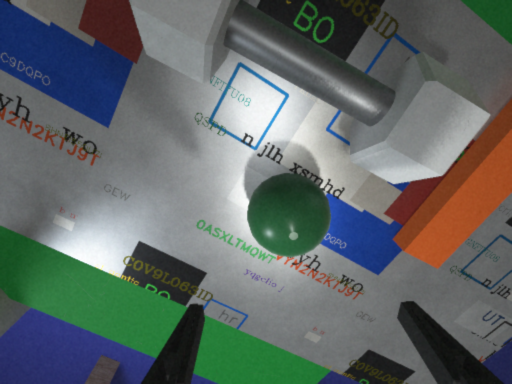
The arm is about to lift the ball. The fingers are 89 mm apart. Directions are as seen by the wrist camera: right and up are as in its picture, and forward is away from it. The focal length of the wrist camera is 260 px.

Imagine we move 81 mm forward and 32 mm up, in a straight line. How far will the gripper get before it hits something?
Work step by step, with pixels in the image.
Path of the gripper's tip: (301, 310) to (283, 221)
Height above the table: 108 mm to 22 mm
Nothing is in the way.
Answer: All the way

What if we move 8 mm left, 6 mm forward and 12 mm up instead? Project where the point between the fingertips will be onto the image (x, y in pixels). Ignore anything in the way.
(281, 281)

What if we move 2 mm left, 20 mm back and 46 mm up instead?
(304, 213)

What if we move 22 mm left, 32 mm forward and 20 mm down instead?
(254, 319)

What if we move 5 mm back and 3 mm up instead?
(303, 309)

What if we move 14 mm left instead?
(271, 310)

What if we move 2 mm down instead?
(301, 314)

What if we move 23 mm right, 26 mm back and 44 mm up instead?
(375, 222)
